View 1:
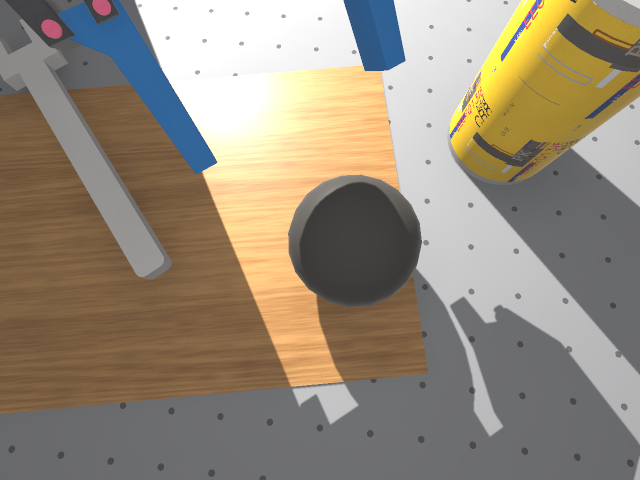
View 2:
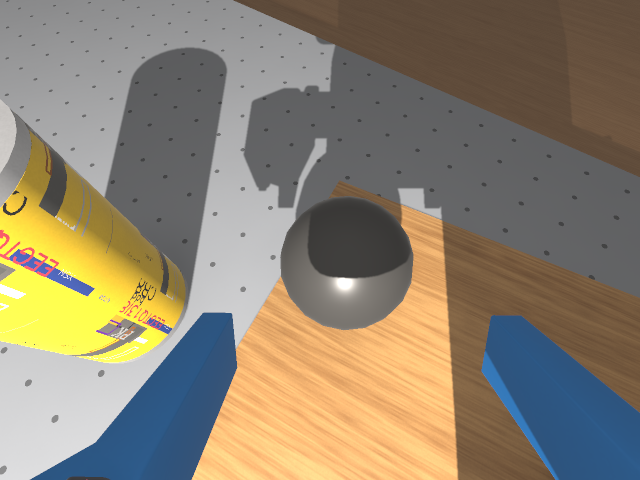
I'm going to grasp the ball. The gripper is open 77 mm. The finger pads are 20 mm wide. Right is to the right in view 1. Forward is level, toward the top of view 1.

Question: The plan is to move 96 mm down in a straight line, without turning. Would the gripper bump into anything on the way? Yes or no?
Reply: Yes
